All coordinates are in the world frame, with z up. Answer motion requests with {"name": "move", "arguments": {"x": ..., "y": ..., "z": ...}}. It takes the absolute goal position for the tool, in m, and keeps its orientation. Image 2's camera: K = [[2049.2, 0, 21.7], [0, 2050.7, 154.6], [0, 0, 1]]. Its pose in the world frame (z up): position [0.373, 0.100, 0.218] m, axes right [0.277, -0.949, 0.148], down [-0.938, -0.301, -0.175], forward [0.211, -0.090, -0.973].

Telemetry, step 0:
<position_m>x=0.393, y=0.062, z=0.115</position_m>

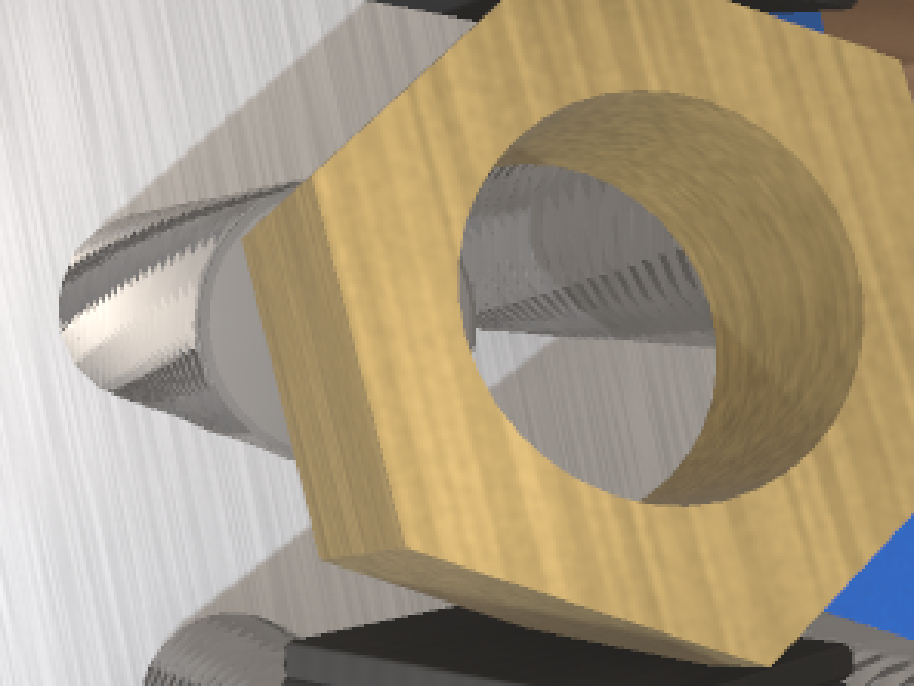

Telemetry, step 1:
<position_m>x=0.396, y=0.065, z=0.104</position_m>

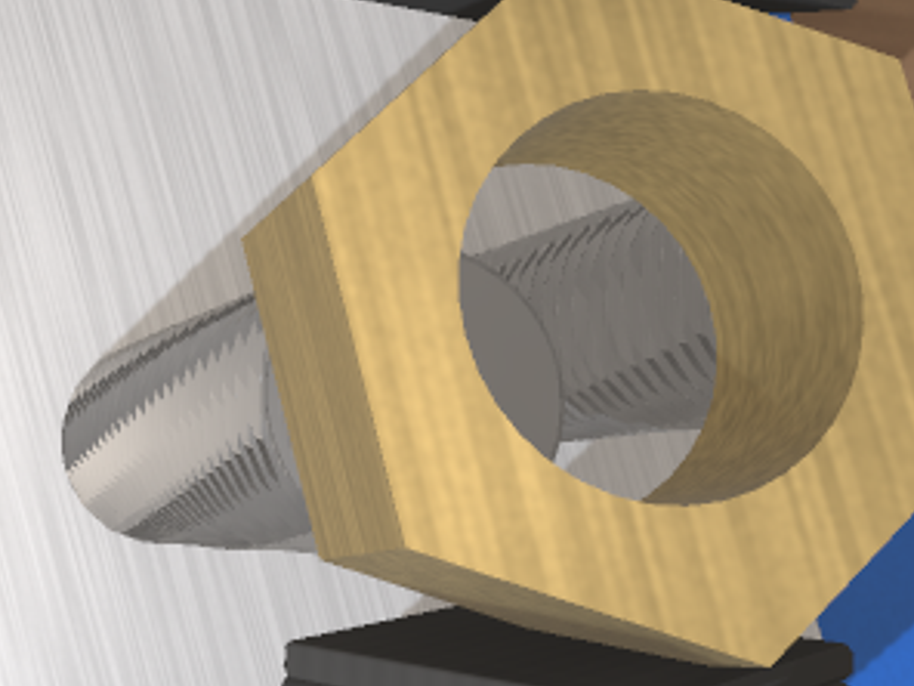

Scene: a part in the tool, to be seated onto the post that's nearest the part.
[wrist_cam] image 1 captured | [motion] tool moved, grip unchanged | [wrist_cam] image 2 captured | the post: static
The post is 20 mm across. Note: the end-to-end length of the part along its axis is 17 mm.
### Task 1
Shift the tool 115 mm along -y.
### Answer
{"name": "move", "arguments": {"x": 0.396, "y": -0.050, "z": 0.104}}
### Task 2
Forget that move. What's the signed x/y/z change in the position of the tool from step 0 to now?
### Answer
x=0.003, y=0.003, z=-0.011
